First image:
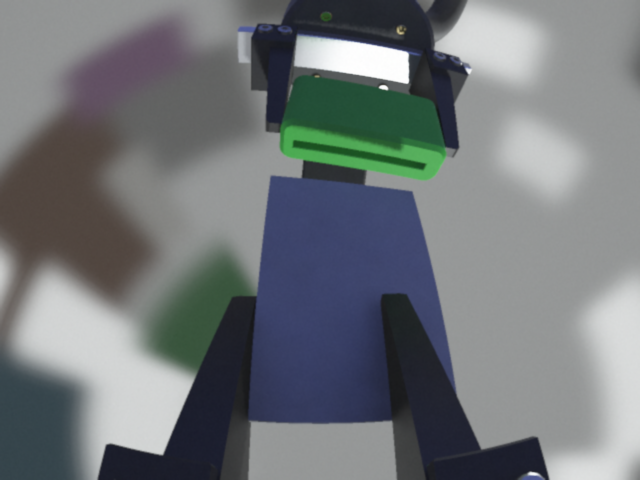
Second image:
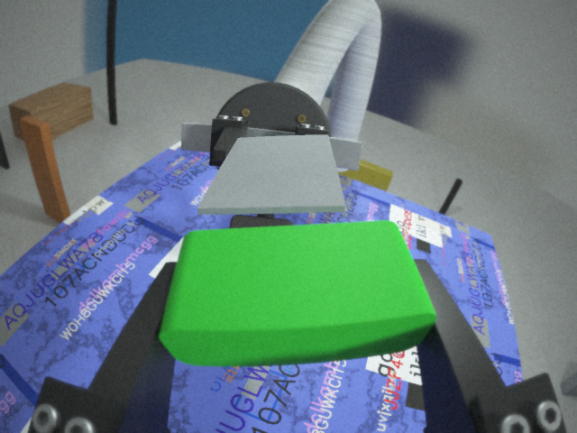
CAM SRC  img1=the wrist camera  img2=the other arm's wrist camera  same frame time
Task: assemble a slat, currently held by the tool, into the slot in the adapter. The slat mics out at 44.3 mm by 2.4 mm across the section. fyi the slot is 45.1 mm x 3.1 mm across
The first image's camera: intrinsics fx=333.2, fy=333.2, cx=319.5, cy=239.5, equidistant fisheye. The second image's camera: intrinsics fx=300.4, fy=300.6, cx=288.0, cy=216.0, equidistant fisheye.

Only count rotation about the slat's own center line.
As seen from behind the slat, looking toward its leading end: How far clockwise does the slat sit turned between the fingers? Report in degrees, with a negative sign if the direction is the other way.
9
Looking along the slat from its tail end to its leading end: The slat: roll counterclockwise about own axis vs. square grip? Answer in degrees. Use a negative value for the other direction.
-9
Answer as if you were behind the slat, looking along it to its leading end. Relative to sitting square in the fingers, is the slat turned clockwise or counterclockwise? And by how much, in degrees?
Clockwise, 9°
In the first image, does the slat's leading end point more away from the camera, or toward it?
Away
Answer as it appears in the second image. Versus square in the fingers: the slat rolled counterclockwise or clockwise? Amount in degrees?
Counterclockwise, 9°
